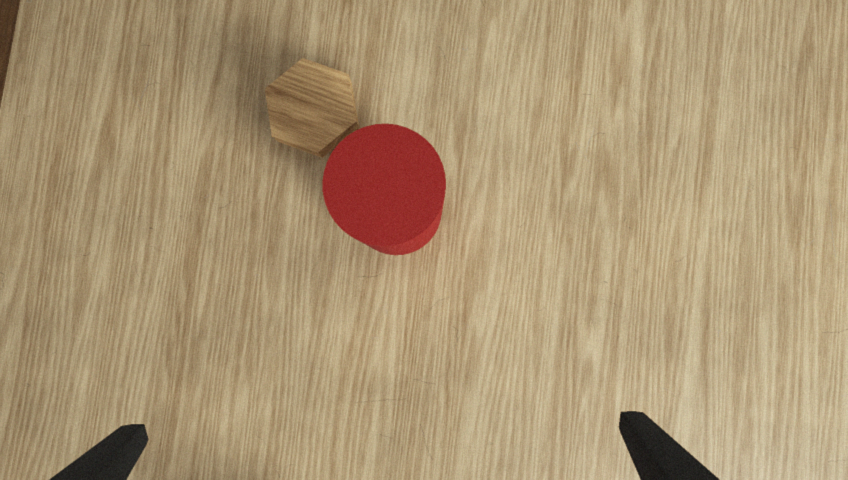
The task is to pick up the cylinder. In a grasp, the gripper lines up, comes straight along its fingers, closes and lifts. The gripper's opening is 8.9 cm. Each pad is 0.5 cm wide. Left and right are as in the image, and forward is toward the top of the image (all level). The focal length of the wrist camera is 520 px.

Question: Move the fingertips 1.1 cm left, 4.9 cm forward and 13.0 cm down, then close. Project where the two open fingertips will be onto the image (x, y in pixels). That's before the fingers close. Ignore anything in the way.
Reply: [285, 234] and [485, 228]

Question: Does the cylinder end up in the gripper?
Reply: No.

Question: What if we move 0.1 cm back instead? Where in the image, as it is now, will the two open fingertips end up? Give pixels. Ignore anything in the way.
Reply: [146, 436] and [619, 424]
